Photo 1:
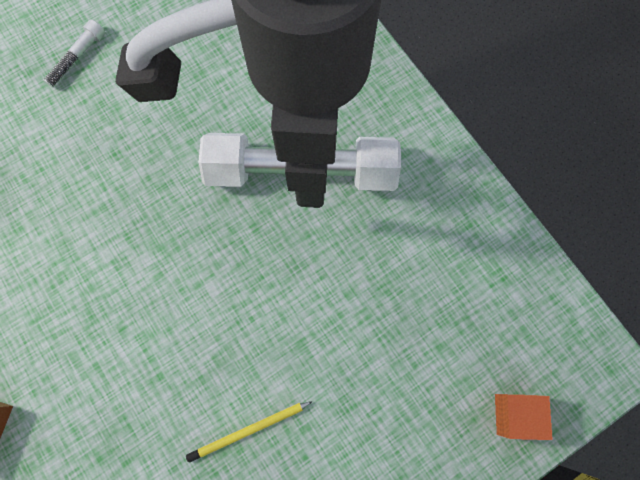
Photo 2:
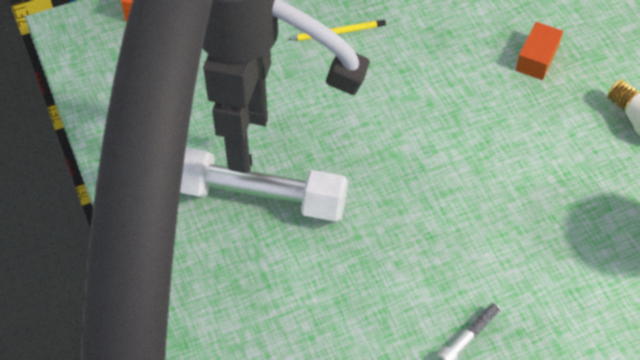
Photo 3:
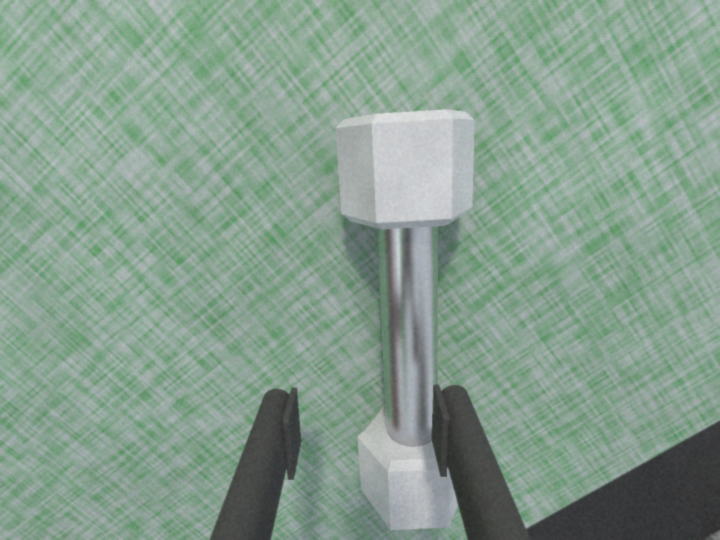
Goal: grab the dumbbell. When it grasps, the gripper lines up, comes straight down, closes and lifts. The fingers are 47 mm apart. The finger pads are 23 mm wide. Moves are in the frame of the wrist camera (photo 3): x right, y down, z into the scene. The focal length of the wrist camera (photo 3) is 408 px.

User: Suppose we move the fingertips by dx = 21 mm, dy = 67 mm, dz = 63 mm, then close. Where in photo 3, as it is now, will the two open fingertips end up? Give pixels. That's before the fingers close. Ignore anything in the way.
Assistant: (359, 502) and (451, 500)

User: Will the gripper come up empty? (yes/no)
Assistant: yes

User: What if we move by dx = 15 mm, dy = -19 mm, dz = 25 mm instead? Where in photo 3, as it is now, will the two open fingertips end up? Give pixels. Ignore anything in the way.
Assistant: (343, 348) and (456, 346)

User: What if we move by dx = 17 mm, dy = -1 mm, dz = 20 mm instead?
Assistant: (348, 394) and (465, 392)

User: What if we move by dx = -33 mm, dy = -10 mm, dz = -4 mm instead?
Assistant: (200, 389) and (337, 387)
